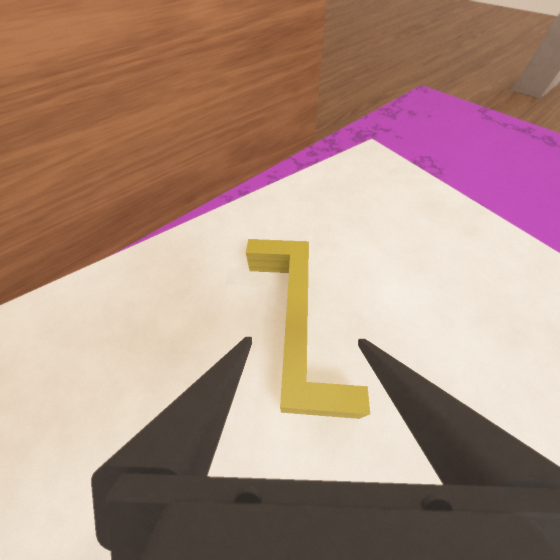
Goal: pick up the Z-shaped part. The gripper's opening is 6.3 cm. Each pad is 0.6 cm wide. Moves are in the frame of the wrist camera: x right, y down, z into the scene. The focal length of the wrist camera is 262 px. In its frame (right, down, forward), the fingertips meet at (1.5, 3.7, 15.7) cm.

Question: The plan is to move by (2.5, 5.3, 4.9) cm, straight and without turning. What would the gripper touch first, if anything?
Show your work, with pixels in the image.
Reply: Path of the gripper's tip: (304, 341) to (330, 393)
Height above the table: 9.4 cm to 2.3 cm
After 6.4 cm, a finger hits the Z-shaped part at (284, 388).
Answer: The Z-shaped part

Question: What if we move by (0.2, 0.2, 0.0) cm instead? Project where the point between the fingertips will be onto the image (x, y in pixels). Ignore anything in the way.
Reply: (308, 344)

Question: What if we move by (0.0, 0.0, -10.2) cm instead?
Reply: (350, 455)
